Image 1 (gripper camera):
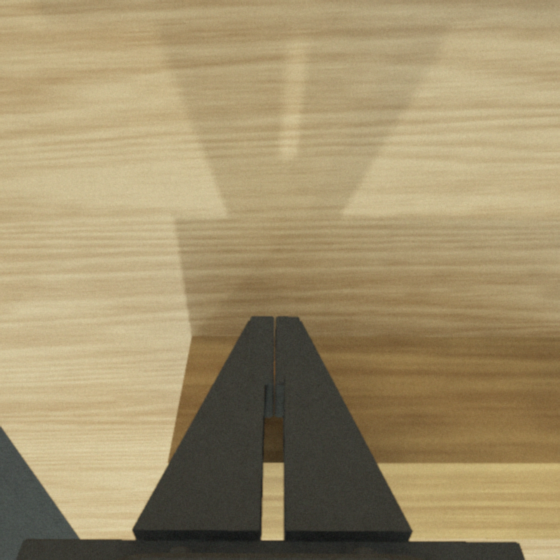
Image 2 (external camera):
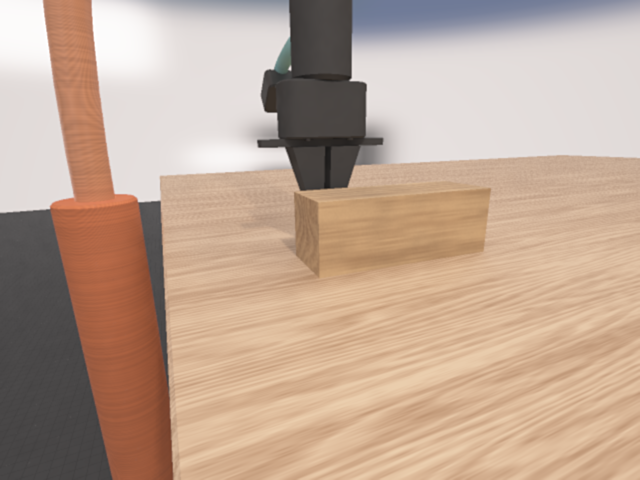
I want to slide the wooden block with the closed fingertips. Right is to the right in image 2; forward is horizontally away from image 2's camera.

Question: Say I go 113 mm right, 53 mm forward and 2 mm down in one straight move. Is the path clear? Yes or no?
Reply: Yes
